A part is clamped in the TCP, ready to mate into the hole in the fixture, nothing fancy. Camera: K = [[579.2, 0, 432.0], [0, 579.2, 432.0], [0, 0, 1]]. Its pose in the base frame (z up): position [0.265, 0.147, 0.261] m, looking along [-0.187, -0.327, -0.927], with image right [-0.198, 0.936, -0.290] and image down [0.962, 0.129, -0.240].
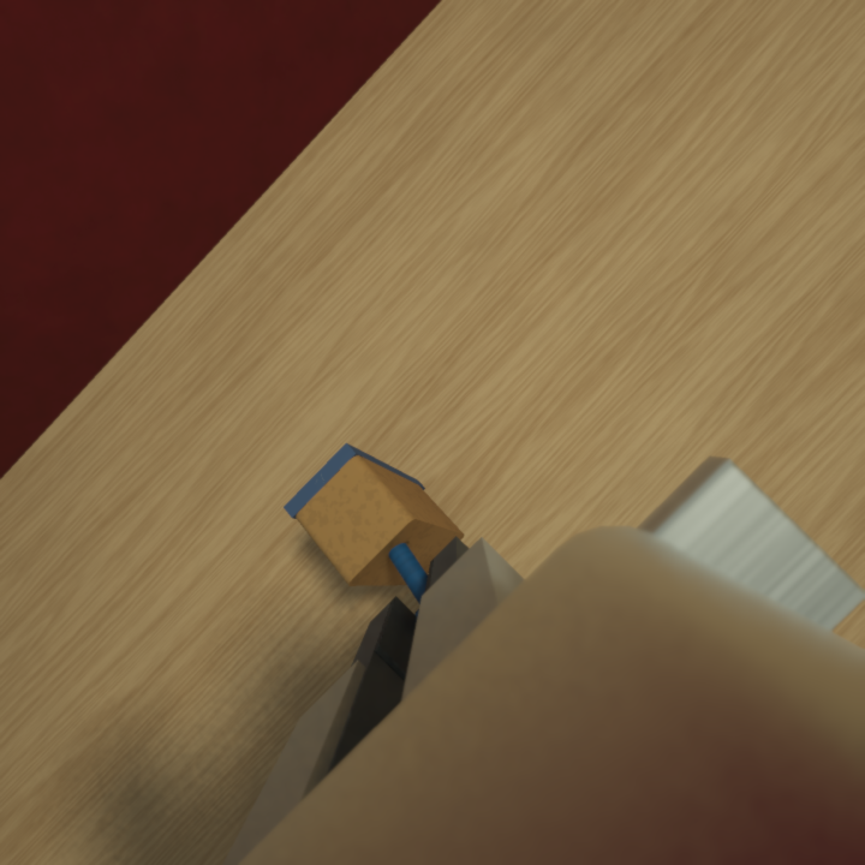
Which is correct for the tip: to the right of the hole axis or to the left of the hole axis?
Left
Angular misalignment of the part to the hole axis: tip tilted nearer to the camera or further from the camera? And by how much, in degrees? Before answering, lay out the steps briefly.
If it were straight, the part would be seen about 74° from end-on
It's seen about 64° from end-on
Its tail end leans 74 - 64 = 10° nearer to the camera, so its tip points further from the camera
Answer: 10° further
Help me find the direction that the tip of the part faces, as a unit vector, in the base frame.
[-0.62, -0.76, -0.19]
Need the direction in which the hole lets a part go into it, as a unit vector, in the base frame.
[-0.58, -0.82, 0.00]
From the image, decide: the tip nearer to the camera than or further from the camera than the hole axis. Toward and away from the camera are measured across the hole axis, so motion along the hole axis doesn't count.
Nearer
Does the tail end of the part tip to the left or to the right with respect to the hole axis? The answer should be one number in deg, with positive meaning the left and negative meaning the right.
+6
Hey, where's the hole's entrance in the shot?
(400, 549)
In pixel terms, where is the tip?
(397, 550)
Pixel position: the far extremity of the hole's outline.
(402, 551)
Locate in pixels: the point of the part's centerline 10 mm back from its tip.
(412, 573)
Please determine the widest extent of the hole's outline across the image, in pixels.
23
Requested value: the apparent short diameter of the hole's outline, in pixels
6
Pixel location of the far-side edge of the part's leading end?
(400, 554)
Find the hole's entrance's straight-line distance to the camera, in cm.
20.9 cm
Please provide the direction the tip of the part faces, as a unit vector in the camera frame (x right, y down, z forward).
[-0.53, -0.65, 0.54]
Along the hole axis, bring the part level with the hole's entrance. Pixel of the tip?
(394, 546)
